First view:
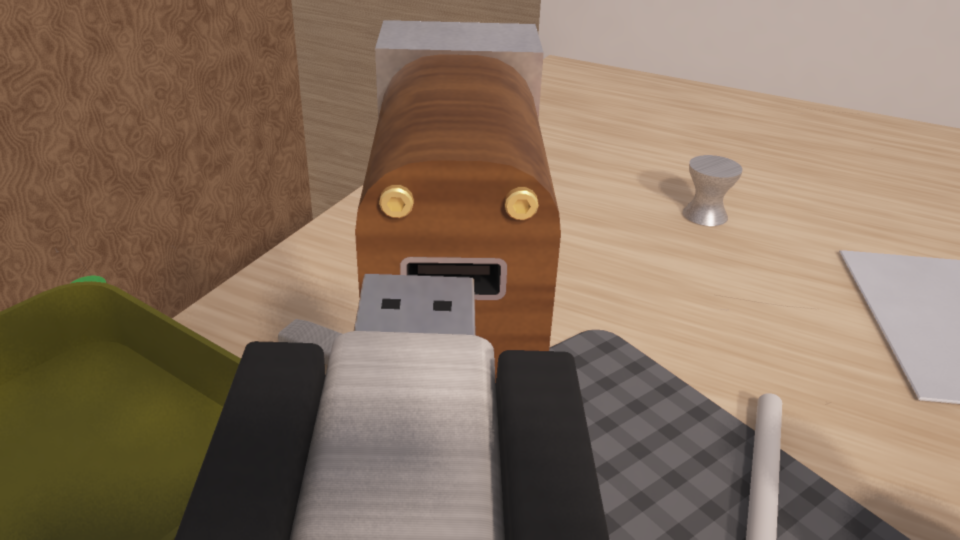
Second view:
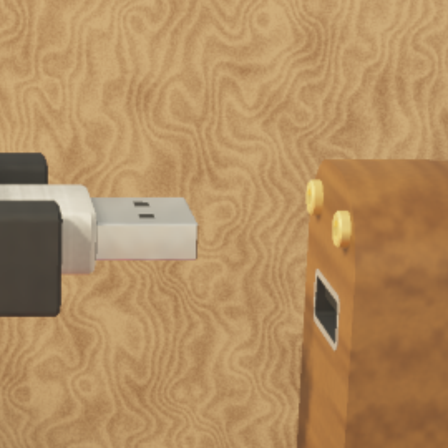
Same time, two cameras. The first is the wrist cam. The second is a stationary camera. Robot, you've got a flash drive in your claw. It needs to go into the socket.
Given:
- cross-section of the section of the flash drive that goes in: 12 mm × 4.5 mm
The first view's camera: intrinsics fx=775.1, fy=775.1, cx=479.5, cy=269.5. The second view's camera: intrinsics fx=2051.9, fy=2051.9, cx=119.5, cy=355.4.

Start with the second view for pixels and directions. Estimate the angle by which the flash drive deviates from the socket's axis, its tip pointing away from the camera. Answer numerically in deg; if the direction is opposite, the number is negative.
0
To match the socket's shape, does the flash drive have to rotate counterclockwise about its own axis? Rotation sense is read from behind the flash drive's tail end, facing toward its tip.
Yes
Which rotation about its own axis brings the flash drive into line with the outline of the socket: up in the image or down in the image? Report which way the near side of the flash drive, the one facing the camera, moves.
Up
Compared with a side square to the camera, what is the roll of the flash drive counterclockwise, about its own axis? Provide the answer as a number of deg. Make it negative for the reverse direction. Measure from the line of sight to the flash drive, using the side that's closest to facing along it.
-16
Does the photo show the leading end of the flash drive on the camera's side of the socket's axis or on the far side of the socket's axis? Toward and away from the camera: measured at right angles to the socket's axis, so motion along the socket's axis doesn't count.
Far side
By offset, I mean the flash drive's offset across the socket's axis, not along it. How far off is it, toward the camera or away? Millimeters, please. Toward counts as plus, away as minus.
-1 mm
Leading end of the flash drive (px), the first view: [418, 291]
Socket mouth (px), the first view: [453, 278]
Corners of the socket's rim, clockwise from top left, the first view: [406, 262], [501, 263], [499, 295], [407, 293]
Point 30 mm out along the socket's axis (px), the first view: [451, 441]
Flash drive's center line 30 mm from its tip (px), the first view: [402, 509]
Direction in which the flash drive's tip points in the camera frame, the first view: [-0.02, -0.54, 0.84]
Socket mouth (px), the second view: [326, 309]
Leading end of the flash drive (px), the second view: [191, 228]
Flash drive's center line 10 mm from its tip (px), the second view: [107, 228]
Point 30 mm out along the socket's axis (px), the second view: [74, 310]
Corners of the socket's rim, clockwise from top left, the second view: [317, 274], [338, 303], [335, 345], [314, 314]
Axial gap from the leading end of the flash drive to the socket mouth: 16 mm
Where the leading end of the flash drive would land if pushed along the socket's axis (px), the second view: [323, 228]
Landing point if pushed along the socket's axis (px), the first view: [424, 220]
